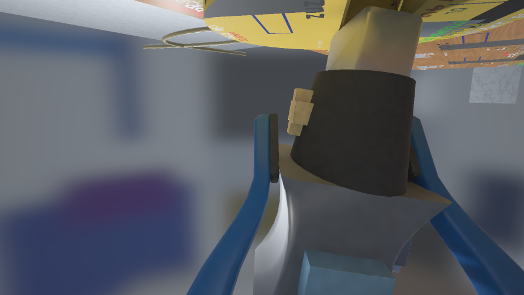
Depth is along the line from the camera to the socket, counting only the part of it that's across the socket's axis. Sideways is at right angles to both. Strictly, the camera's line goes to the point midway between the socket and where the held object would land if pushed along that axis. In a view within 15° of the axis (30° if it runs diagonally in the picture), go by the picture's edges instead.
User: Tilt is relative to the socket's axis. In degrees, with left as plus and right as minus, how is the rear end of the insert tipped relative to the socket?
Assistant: +8.0°
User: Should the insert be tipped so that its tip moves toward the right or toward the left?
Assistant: Its tip should move toward the left.
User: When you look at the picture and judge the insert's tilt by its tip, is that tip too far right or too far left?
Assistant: The tip is too far right.
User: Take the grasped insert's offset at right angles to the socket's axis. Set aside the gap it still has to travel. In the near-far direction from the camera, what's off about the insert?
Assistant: It's too far from the camera.
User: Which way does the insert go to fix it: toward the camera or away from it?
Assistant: Toward the camera, 3 mm.
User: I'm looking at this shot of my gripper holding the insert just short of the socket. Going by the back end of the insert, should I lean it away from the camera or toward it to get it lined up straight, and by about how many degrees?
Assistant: Away from the camera, 4.2°
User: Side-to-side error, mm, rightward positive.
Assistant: -1 mm
